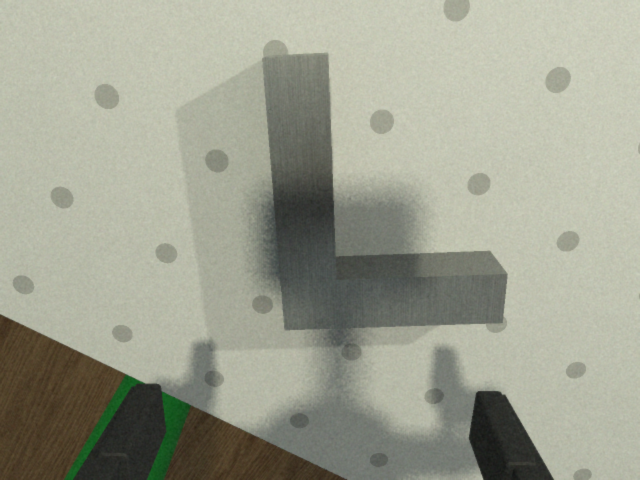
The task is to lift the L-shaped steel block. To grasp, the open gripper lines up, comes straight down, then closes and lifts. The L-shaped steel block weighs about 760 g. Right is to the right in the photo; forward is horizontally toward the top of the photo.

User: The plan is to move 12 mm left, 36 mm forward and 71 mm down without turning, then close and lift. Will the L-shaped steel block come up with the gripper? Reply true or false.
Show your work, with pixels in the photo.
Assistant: Open fingertips: [175, 224] and [407, 229]
Their height above the table: 10 mm
Way in: clear.
The fingers overlap it by 14 mm from their tips.
Width at the pads: 23 mm
Once gripped, the pads press on it head-on.
Weight: about 760 g
Center of mass: [350, 234], 18 mm horizontally from the middle of where it's gripped
The pads can hold that.
Answer: true

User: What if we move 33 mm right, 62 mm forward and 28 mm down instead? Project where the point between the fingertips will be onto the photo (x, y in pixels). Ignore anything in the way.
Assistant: [421, 195]

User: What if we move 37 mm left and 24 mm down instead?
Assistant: [214, 365]
